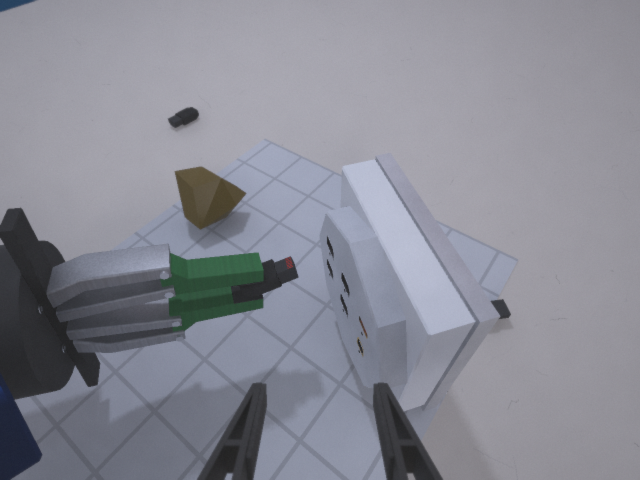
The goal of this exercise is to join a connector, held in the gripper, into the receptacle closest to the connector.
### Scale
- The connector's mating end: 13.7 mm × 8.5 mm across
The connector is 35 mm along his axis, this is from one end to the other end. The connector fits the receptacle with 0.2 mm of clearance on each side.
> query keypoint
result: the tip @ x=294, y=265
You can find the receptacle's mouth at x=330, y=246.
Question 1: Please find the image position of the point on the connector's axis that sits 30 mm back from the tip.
x=249, y=283
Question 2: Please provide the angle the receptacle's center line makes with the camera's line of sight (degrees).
79°
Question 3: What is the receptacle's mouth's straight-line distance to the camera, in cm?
24.1 cm
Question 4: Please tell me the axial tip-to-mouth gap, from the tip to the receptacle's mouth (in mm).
24.1 mm
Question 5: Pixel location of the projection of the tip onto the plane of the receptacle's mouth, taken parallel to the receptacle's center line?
x=331, y=256
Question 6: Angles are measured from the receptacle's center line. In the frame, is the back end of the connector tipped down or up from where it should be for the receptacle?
down
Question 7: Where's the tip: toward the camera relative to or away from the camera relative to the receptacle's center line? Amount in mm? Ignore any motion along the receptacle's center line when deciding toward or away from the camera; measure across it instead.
Hard to tell from this view: probably between 8.0 mm toward and 6.0 mm away. I'd look again from closer, or from another side.
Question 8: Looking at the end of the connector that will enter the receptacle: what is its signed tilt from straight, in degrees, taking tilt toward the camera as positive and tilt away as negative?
10°
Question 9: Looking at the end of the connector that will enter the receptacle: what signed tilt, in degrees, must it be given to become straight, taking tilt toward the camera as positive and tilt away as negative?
-10°
